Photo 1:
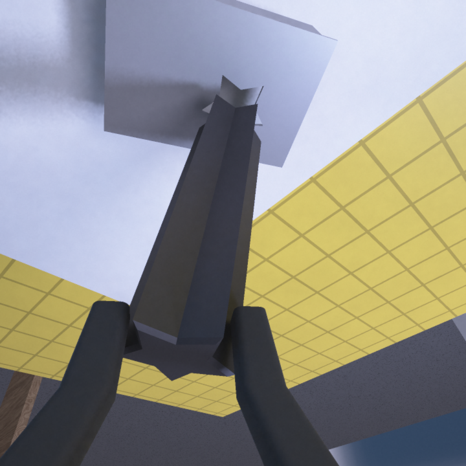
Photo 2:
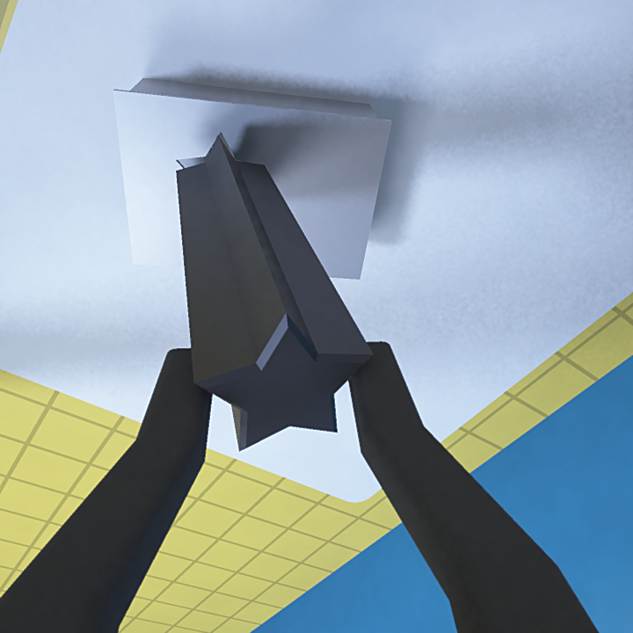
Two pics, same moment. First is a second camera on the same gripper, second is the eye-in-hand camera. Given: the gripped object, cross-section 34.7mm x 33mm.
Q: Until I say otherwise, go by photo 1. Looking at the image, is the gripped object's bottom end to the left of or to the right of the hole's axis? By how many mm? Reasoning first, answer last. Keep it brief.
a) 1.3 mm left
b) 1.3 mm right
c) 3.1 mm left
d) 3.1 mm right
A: Leading end at [232, 124], hole at [235, 108]
Gap along the axis ≈ 12.3 mm
Pushed straight in, it lands at [230, 114]
Its miss has a component of 5.5 px left
Scale that way ≈ 1.78 px/mm
Offset = 5.5 / 1.78 = 3.1 mm
Answer: c
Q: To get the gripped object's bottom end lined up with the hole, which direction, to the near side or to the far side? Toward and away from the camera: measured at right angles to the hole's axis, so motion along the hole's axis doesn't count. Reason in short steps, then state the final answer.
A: Photo 1: leading end at [232, 124], hole at [235, 108]
Photo 2: leading end at [222, 180], hole at [220, 178]
Let g be the gap along the axis, d the offset away from photo 1's camera, and s the offset to the right in photo 1
s ≈ -3.1 mm
In photo 1 it looks 7.5 mm out along the axis: 0.42 g + 0.91 d + 0.02 s = 7.5
In photo 2 it looks 0.8 mm out along the axis: 0.37 g - 0.73 d + 0.57 s = 0.8
Solving: g = 12.2 mm, d = 2.7 mm
Answer: near side
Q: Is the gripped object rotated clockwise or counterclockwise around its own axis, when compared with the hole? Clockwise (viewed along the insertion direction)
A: counterclockwise
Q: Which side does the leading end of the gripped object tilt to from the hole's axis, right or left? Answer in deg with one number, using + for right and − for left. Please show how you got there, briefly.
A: Leading end at [232, 124]
50 mm back along its center line: [218, 179]
If it were straight, that would be at [241, 178]
The difference has a component of 22.5 px left
At about 2.32 px/mm, that's 22.5 / 2.32 = 9.7 mm
Its rear end leans asin(9.7 / 50) = 11° that way, so its leading end points right
Answer: 11
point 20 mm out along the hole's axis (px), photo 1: [238, 125]
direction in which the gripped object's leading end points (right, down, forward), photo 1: [0.11, -0.70, 0.71]
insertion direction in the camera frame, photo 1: [-0.09, -0.69, 0.72]
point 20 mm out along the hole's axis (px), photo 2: [216, 196]
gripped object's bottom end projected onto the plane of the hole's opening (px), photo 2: [224, 169]
